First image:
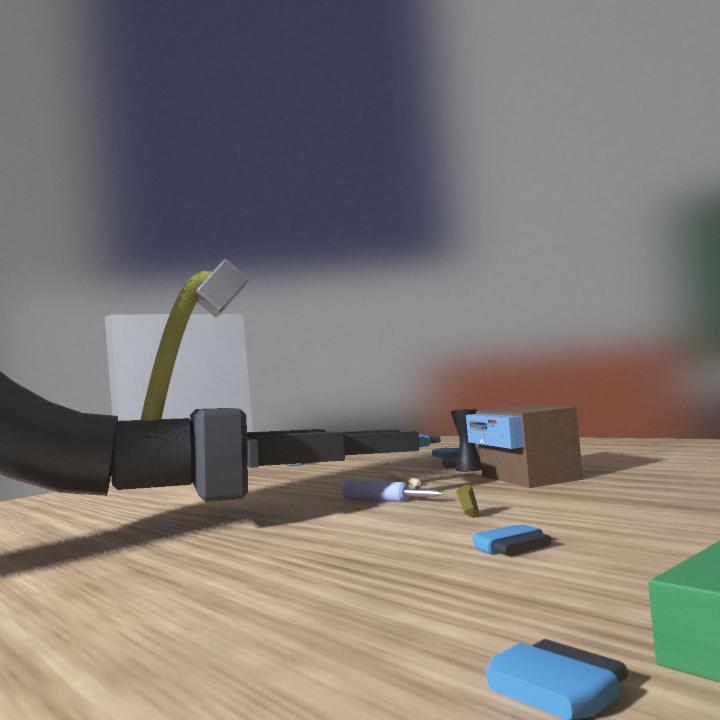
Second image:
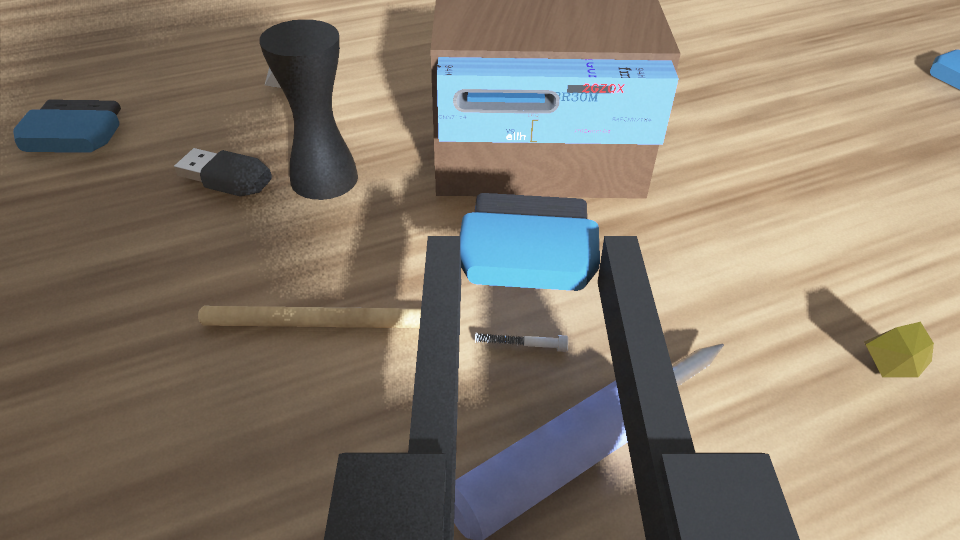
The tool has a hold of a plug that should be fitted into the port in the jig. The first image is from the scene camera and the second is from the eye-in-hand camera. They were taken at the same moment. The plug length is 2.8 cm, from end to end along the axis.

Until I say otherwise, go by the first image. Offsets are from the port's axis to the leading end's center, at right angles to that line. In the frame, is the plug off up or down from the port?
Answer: down
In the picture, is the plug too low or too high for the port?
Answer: It's too low in the picture.
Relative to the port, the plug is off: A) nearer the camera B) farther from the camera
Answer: A
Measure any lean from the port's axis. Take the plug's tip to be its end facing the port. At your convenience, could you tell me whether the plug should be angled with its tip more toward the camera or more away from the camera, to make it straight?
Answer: Away
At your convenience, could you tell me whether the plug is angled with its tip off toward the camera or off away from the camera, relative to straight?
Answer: Toward
